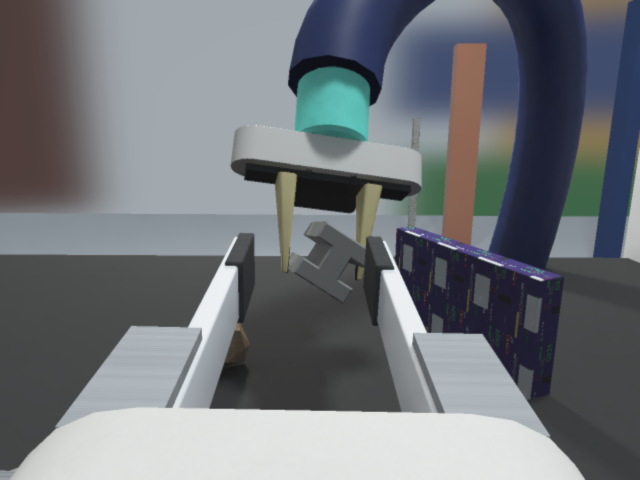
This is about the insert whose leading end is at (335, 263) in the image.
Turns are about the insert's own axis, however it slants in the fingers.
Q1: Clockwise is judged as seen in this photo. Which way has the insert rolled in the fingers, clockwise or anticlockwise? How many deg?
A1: 26.1° clockwise
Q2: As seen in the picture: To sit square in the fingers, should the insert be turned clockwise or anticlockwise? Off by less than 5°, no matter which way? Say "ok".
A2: Anticlockwise
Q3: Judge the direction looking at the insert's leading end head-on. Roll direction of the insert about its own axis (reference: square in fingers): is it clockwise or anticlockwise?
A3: Clockwise
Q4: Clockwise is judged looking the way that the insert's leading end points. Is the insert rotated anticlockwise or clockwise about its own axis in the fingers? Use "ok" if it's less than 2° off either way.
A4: Anticlockwise
